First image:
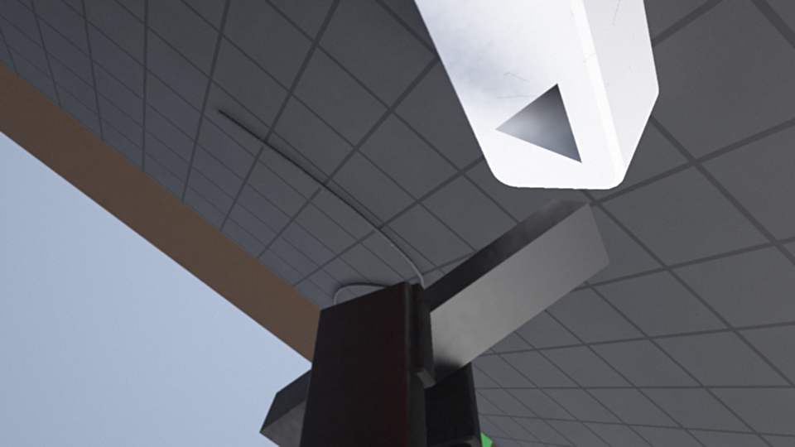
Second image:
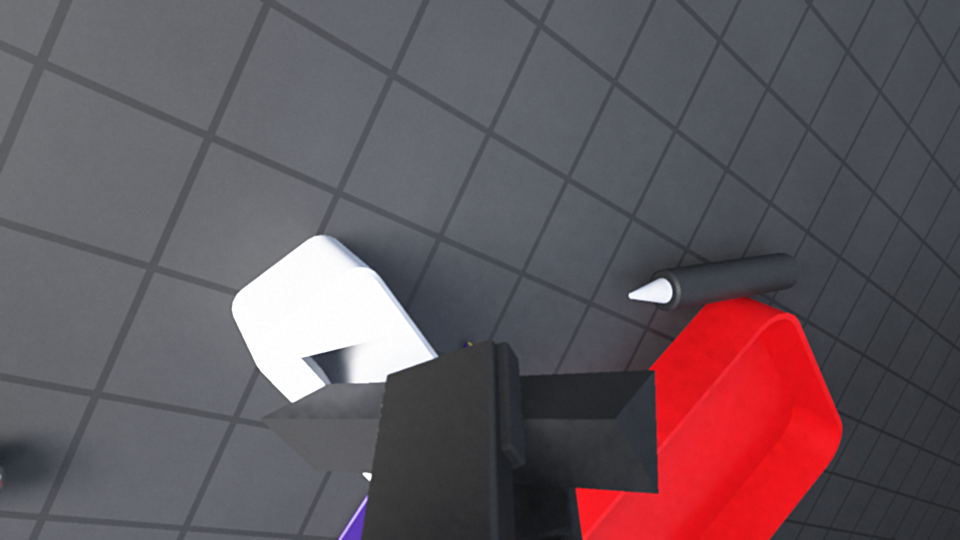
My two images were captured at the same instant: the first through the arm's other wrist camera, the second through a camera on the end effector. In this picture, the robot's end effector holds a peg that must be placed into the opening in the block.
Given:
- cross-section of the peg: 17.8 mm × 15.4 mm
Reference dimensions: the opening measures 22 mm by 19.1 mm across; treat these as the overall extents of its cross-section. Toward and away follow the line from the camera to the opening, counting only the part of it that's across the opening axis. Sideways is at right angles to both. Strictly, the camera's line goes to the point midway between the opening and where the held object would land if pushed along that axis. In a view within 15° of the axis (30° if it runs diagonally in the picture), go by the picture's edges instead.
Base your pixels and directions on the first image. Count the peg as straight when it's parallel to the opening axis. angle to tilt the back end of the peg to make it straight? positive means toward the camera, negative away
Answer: +22°
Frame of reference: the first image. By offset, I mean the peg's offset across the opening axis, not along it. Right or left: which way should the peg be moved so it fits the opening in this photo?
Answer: left
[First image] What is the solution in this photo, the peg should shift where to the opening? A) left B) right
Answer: A
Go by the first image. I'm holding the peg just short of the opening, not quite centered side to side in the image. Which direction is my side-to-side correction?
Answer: Leftward.
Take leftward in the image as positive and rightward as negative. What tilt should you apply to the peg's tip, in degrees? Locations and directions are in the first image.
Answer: 27°
